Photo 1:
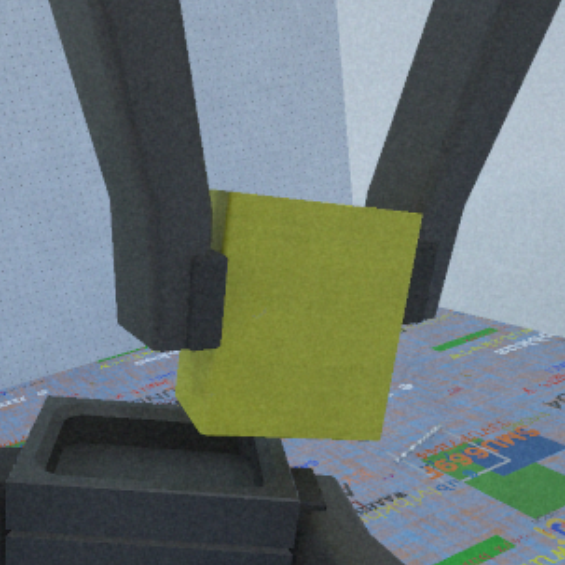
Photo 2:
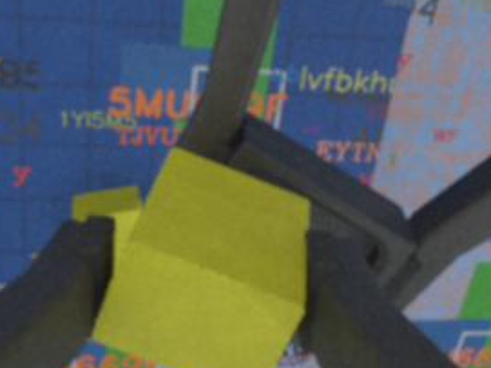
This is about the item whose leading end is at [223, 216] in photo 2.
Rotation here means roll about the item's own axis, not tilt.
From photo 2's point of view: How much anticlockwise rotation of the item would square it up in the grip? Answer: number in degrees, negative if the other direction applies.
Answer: 16

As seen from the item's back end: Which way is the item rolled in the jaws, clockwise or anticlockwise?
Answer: Clockwise

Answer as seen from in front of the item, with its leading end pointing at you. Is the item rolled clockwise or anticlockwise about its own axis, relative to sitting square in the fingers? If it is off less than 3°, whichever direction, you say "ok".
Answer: Anticlockwise

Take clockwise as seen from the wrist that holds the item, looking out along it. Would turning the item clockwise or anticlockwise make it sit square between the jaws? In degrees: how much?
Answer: Anticlockwise, 16°
